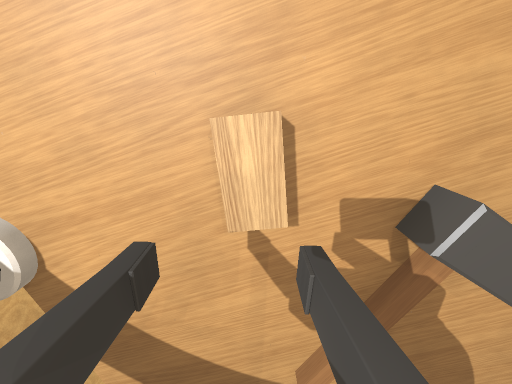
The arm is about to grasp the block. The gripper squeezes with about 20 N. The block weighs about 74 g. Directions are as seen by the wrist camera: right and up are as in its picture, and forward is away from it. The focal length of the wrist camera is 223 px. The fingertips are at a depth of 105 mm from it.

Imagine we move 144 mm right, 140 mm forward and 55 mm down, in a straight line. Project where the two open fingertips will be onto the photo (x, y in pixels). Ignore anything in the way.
(345, 271) and (404, 272)

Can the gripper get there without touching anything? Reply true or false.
false

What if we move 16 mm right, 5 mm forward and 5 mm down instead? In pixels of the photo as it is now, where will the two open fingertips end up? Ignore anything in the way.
(195, 267) and (329, 269)

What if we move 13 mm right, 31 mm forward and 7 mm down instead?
(201, 254) and (308, 257)

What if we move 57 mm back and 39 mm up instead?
(39, 158) and (346, 168)

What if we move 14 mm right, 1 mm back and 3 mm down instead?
(187, 267) and (327, 270)

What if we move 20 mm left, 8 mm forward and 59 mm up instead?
(126, 138) and (256, 142)

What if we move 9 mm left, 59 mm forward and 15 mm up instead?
(181, 215) and (270, 218)
